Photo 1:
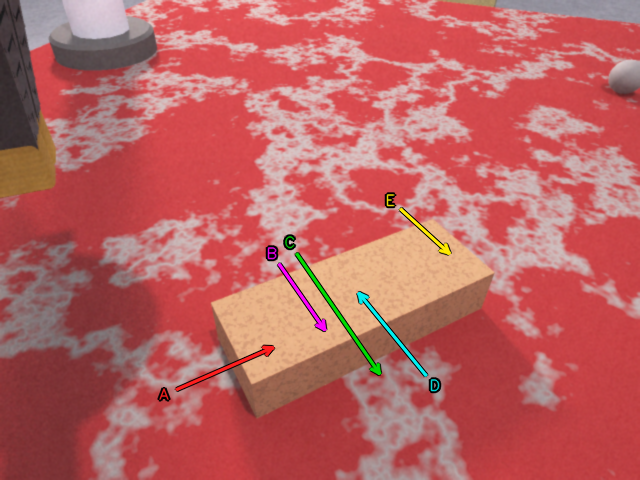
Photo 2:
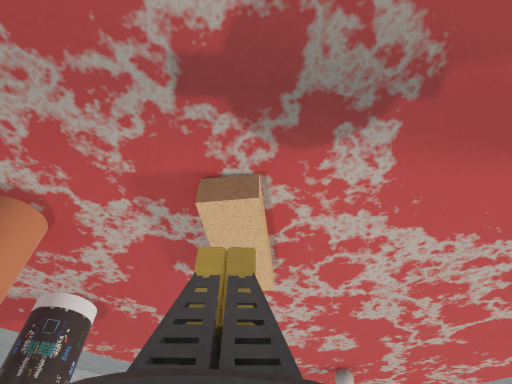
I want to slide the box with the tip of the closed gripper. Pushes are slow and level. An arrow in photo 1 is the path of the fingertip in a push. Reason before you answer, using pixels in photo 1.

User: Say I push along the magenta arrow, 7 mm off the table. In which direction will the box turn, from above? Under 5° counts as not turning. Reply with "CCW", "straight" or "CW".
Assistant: Center of mass: (356, 305)
Path: (279, 264) to (324, 329)
Looking along the push, its line passes 16 mm right of the center of mass.
Pushing on the right turns it counterclockwise.
Answer: CCW
